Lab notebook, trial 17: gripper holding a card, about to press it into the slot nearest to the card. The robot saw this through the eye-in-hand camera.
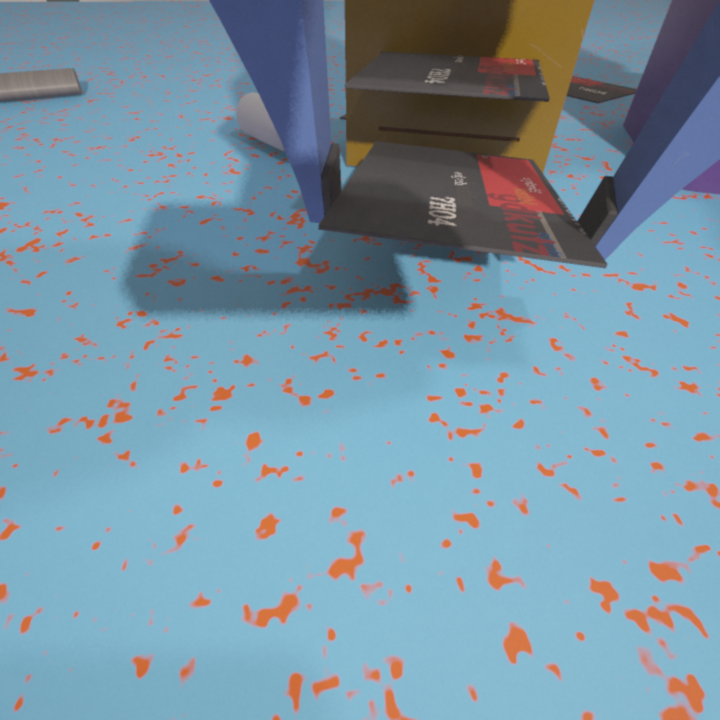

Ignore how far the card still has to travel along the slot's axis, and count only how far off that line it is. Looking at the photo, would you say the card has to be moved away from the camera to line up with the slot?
Yes
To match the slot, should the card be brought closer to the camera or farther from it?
Farther
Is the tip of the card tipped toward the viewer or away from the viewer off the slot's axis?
Away
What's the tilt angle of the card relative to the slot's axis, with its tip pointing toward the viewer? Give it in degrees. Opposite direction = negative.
-7
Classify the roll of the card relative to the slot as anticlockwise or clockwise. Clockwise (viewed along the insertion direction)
Clockwise
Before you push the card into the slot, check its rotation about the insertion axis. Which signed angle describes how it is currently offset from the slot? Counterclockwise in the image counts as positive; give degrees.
-3°
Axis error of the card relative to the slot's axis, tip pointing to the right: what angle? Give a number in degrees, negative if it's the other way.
-3
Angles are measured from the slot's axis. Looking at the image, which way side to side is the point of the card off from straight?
Left
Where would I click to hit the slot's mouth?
(447,133)
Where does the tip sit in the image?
(453,151)
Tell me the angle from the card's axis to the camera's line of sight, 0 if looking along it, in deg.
11°
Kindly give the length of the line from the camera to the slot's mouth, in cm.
19.2 cm
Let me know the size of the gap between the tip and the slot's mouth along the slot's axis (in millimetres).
24.1 mm
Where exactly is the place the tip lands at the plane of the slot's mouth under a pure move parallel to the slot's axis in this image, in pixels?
(458,130)
